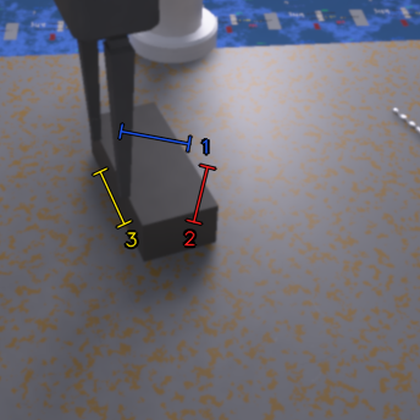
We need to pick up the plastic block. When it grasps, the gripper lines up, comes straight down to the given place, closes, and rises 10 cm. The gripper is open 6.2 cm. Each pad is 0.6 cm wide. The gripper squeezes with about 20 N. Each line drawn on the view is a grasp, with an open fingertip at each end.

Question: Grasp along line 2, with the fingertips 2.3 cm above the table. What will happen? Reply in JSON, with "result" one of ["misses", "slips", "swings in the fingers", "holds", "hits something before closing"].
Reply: {"result": "hits something before closing"}
